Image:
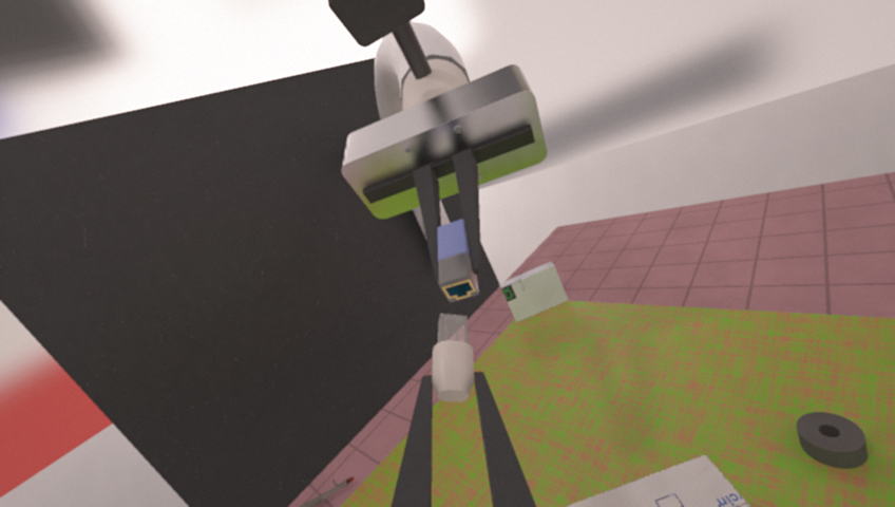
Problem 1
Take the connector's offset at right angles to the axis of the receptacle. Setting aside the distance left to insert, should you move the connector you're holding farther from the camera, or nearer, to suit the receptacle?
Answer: Farther
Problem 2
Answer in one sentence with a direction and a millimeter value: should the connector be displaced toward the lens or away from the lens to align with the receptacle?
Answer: It should be displaced 2.1 mm away from the lens.
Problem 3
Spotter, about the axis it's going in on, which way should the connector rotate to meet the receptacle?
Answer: Counterclockwise
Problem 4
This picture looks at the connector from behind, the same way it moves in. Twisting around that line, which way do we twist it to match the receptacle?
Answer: Counterclockwise.
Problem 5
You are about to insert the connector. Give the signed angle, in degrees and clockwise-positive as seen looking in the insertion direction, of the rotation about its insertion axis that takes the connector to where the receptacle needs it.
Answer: -30°
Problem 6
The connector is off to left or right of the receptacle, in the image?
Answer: Left
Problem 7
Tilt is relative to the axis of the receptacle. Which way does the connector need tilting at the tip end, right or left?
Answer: Left
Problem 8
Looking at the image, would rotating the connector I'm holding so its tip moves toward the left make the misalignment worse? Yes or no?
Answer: No
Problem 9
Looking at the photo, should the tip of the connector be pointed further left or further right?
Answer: It should be pointed further left.
